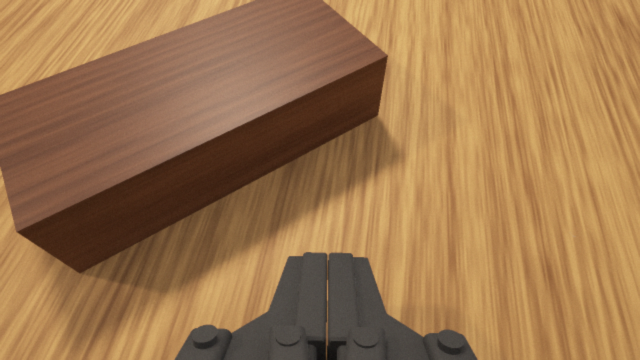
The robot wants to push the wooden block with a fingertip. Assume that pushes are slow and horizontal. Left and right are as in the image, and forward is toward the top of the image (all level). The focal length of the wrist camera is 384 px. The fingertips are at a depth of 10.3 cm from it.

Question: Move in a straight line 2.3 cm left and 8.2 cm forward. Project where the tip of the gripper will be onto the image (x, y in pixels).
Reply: [265, 76]

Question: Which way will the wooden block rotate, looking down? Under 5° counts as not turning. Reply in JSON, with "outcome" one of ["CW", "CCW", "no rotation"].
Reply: {"outcome": "CCW"}
